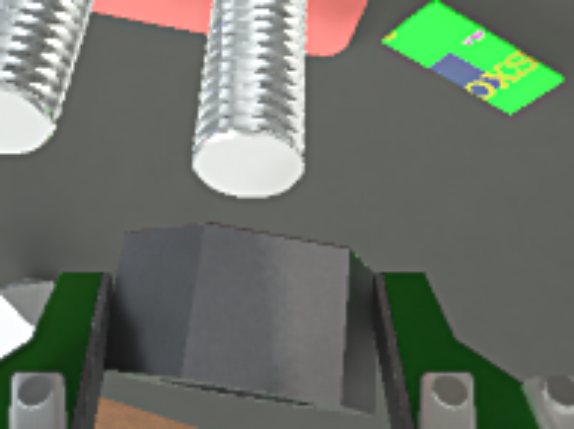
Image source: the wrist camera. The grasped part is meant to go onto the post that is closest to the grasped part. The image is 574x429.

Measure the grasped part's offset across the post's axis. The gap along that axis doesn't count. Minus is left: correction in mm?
-2 mm
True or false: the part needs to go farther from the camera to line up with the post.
True
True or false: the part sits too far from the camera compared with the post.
False
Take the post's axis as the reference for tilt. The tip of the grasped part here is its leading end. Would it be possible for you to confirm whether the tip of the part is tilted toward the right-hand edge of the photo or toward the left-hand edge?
It is tilted toward the right-hand edge.
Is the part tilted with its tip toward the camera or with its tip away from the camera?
It's tilted 18° with its tip toward the camera.
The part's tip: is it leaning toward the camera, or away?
toward
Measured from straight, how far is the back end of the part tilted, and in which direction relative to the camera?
18°, away from the camera
